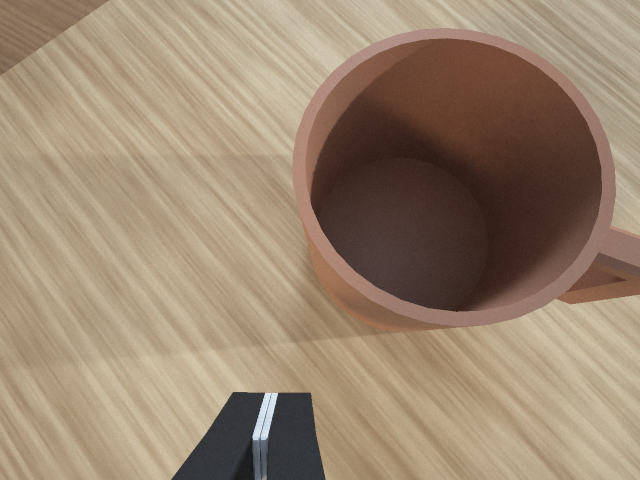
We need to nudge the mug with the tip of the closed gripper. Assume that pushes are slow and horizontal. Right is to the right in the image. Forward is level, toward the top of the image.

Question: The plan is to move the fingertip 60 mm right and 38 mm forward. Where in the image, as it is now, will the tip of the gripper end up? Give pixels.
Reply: (484, 273)

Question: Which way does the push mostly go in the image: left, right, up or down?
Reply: right

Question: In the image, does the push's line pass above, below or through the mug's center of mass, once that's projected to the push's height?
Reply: Below it

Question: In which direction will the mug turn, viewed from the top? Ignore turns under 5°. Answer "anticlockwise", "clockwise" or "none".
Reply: anticlockwise
